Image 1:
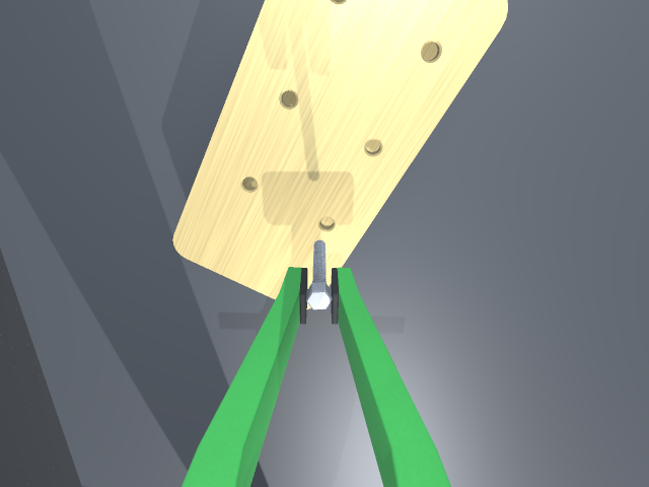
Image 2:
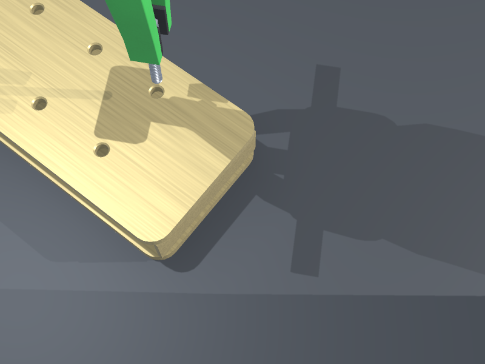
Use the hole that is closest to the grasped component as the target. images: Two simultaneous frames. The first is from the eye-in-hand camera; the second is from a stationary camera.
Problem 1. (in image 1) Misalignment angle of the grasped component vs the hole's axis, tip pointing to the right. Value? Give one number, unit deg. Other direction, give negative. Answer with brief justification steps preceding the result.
Tip at (319, 244)
30 mm back along its center line: (319, 278)
If it were straight, that would be at (315, 278)
The difference has a component of 4.3 px to the right
At about 2.34 px/mm, that's 4.3 / 2.34 = 1.8 mm
Its tail end leans asin(1.8 / 30) = 3° that way, so its tip points to the left
Answer: -3
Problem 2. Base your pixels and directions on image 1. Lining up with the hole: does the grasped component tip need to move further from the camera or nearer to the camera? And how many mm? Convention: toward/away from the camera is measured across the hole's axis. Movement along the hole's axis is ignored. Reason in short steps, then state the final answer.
Image 1: tip at (319, 244), hole at (326, 224)
Image 2: tip at (157, 79), hole at (156, 91)
Let g be the gap along the axis, d the offset away from image 1's camera, and s the offset to the right in image 1
s ≈ -2.2 mm
In image 1 it looks 10.6 mm out along the axis: 0.42 g + 0.91 d + 0.01 s = 10.6
In image 2 it looks 6.1 mm out along the axis: 0.53 g - 0.44 d + 0.73 s = 6.1
Solving: g = 17.5 mm, d = 3.6 mm
Answer: Nearer, 3.6 mm
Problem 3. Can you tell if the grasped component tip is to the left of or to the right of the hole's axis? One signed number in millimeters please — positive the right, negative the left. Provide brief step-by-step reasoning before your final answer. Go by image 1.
Tip at (319, 244), hole at (326, 224)
Gap along the axis ≈ 17.6 mm
Pushed straight in, it lands at (321, 229)
Its miss has a component of 4.2 px to the left
Scale that way ≈ 1.87 px/mm
Offset = 4.2 / 1.87 = 2.2 mm
Answer: -2.2
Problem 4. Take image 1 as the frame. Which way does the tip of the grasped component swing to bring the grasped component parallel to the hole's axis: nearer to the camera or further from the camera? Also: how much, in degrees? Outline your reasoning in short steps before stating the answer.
Tip at (319, 244)
30 mm back along its center line: (319, 278)
If it were straight, that would be at (315, 278)
The difference has a component of 0.1 px further from the camera
At about 1.96 px/mm, that's 0.1 / 1.96 = 0.1 mm
Its tail end leans asin(0.1 / 30) = 0° that way
Answer: 0 deg
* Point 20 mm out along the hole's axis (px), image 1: (324, 241)
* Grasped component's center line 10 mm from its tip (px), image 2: (155, 68)
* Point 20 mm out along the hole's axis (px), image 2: (151, 72)
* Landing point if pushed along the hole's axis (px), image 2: (161, 96)
